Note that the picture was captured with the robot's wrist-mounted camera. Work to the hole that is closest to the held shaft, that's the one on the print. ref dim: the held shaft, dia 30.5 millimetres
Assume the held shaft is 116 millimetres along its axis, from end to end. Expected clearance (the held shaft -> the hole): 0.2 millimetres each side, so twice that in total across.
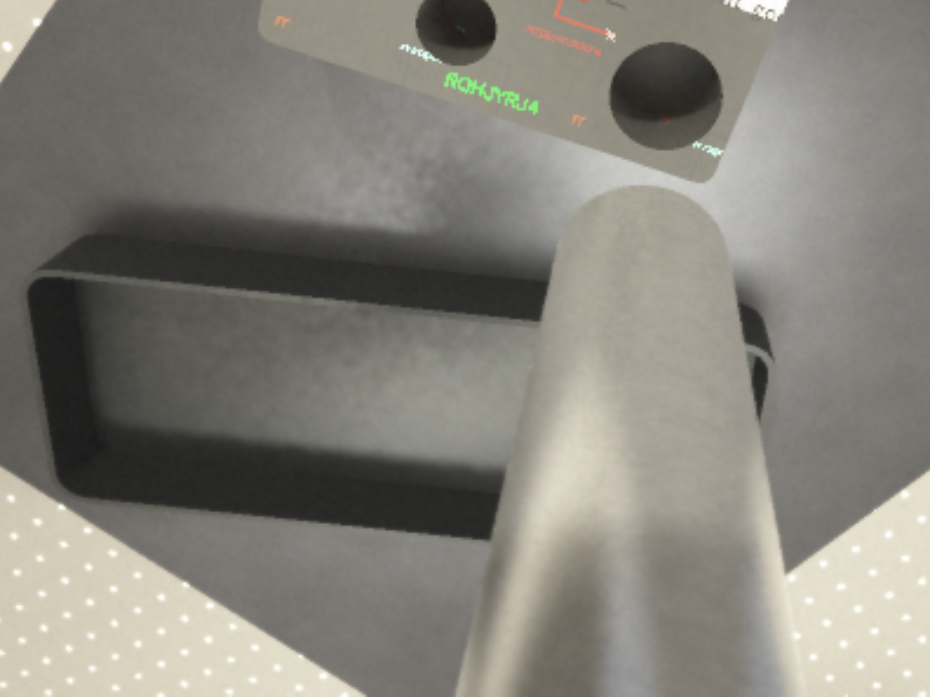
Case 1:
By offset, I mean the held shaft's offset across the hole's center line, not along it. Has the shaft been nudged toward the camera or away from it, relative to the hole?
Away from it

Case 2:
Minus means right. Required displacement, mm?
-6.7 mm

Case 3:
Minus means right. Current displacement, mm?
6.7 mm

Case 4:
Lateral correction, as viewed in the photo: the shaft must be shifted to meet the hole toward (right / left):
Right
